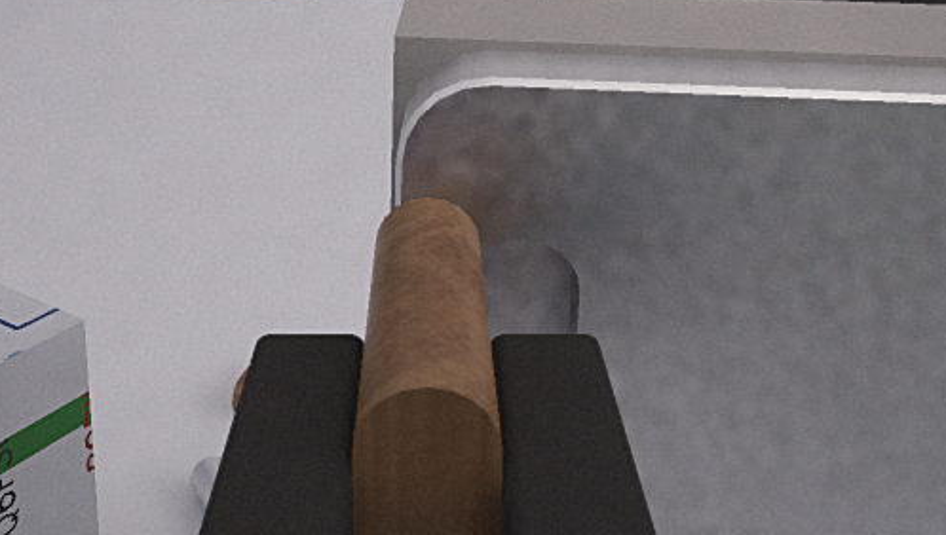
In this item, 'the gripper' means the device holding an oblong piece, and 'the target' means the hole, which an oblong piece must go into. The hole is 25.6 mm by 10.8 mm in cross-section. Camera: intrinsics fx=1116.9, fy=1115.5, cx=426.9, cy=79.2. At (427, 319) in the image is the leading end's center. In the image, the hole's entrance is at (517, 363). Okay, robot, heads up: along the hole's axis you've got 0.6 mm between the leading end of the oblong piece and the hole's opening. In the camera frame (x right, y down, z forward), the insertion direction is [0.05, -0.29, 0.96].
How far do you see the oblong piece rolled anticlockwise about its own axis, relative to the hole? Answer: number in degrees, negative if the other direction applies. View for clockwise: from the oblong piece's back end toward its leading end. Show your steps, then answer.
Across its leading end, its midline runs from (376, 319) to (478, 319)
Matched to the hole, that would run from (376, 318) to (478, 321)
So it's rolled about 2° anticlockwise
Answer: 2
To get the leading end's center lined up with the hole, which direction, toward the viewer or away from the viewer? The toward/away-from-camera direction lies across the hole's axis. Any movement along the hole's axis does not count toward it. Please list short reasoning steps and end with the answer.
Leading end at (427, 319), hole at (517, 363)
Gap along the axis ≈ 0.6 mm
Pushed straight in, it lands at (427, 316)
Its miss has a component of 44.3 px toward the viewer
Scale that way ≈ 9.44 px/mm
Offset = 44.3 / 9.44 = 4.7 mm
Answer: Away
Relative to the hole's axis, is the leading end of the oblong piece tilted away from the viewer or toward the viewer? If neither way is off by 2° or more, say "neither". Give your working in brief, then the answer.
Leading end at (427, 319)
20 mm back along its center line: (427, 444)
If it were straight, that would be at (415, 450)
The difference has a component of 5.7 px toward the viewer
At about 11.32 px/mm, that's 5.7 / 11.32 = 0.5 mm
Its back end leans asin(0.5 / 20) = 1° that way, so its leading end points away from the viewer
Answer: neither
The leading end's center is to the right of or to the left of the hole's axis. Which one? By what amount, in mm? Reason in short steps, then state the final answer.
Leading end at (427, 319), hole at (517, 363)
Gap along the axis ≈ 0.6 mm
Pushed straight in, it lands at (427, 316)
Its miss has a component of 90.3 px to the left
Scale that way ≈ 10.63 px/mm
Offset = 90.3 / 10.63 = 8.5 mm
Answer: Left, 8.5 mm
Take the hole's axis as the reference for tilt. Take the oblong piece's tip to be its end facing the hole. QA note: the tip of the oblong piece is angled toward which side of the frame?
Left
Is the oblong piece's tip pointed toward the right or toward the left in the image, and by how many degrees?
Toward the left, 3°
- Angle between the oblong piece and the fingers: 0°
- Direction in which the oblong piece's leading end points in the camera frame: [0.00, -0.27, 0.96]
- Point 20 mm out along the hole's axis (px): (525, 500)
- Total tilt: 3°
